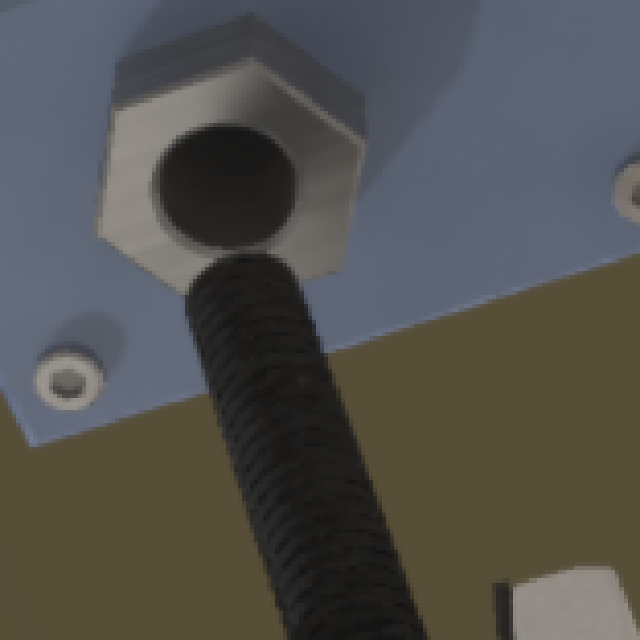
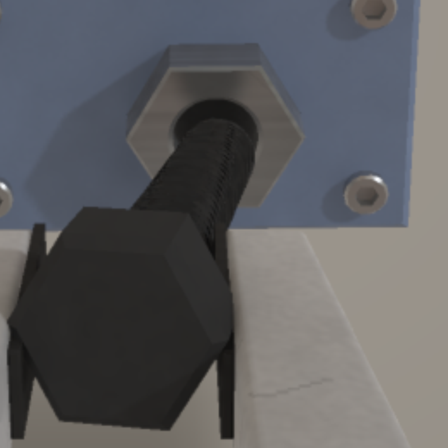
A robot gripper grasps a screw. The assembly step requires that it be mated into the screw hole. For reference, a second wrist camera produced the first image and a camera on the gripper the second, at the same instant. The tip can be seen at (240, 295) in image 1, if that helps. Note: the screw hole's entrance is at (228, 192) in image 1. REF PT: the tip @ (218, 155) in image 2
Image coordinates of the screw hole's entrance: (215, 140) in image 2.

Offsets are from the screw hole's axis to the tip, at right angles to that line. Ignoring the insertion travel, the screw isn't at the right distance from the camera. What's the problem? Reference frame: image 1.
It's too far from the camera.

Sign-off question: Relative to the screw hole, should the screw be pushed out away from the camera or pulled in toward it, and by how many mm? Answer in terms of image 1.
In toward the camera, 2.5 mm

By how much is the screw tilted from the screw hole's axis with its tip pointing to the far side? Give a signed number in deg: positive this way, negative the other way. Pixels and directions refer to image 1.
-9.3

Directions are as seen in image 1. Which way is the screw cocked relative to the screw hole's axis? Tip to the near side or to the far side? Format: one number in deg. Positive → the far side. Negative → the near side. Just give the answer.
-9.3

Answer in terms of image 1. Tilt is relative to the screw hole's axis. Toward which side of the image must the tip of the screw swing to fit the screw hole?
Right

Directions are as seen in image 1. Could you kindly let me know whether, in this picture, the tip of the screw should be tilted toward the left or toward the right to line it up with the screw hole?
The tip should be tilted toward the right.
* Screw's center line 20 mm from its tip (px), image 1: (310, 502)
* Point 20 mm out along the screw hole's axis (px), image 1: (220, 346)
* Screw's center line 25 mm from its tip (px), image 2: (180, 219)
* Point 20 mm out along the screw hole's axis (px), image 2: (222, 231)
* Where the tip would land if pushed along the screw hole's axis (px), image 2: (215, 117)
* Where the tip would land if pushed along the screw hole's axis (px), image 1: (243, 226)
